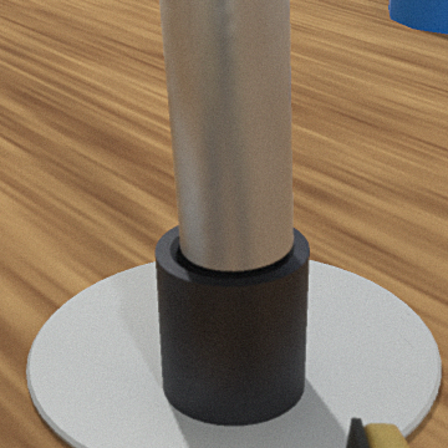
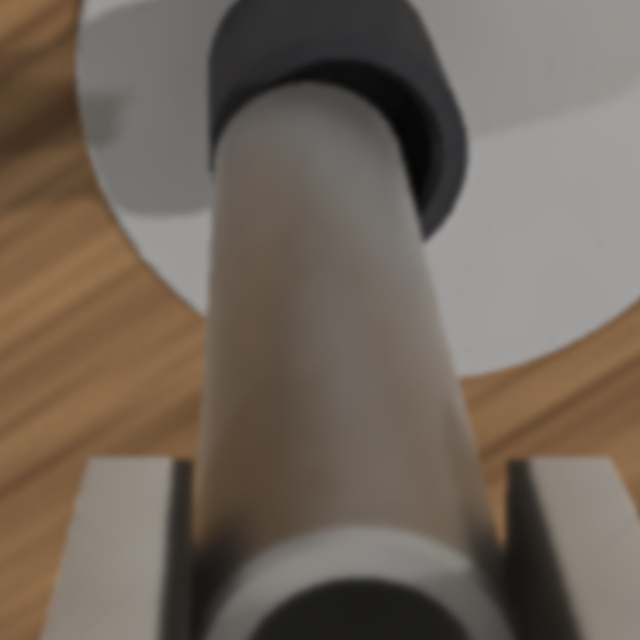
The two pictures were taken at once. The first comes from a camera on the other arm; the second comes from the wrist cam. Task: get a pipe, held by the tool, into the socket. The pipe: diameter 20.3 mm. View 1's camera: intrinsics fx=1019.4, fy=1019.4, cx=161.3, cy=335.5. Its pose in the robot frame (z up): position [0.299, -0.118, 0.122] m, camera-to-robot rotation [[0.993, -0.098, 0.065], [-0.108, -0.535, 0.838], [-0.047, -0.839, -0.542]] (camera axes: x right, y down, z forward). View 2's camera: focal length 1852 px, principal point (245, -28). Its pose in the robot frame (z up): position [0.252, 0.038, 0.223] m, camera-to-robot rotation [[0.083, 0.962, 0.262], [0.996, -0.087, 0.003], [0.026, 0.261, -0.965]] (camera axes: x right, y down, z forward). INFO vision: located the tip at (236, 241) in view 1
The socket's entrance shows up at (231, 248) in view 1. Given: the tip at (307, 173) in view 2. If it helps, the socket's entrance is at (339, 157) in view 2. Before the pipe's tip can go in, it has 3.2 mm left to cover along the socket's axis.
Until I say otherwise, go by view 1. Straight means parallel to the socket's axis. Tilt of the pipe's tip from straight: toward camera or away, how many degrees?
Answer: Away, 2°

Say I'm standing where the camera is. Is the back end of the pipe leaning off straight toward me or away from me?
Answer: Toward

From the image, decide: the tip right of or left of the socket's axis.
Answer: right

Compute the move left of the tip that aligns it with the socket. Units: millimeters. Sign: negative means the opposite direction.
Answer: +0.9

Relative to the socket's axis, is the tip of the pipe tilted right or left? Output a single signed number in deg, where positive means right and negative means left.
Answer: +2

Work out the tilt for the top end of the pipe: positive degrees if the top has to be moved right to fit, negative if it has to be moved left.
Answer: +2°

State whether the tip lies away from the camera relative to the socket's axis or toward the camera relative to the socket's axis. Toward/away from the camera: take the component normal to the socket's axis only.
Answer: toward

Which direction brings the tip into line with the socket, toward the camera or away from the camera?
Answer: away
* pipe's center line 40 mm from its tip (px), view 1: (225, 20)
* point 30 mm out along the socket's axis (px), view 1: (230, 90)
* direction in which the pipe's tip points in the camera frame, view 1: [0.09, 0.82, 0.56]
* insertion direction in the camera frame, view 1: [0.05, 0.84, 0.54]
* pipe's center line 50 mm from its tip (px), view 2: (327, 374)
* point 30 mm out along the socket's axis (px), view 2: (362, 271)
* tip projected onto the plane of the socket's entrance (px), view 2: (306, 162)
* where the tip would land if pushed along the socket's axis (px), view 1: (236, 257)
